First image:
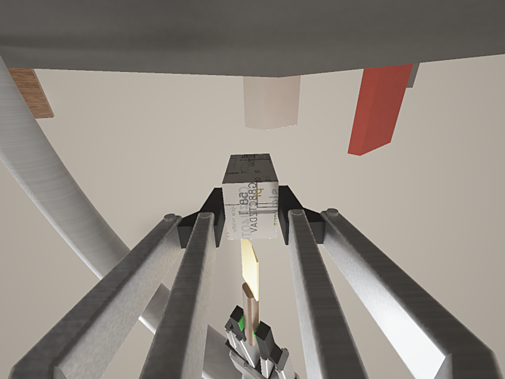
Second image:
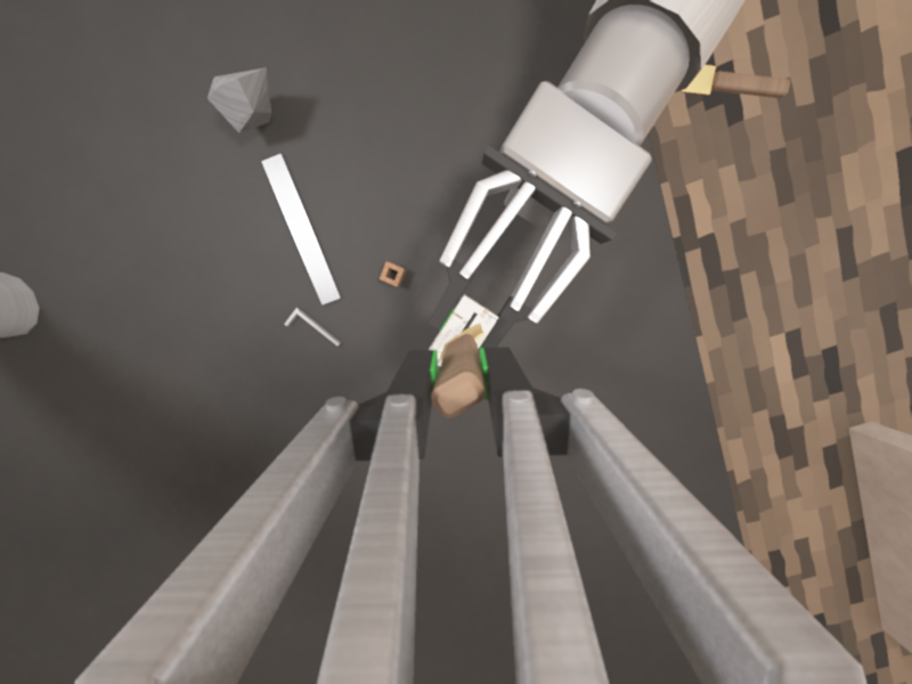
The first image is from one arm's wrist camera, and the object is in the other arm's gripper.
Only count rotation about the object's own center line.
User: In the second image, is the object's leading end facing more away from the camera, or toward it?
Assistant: away
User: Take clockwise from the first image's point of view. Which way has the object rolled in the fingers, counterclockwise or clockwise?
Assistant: clockwise
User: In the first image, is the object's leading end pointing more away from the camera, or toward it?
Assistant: toward
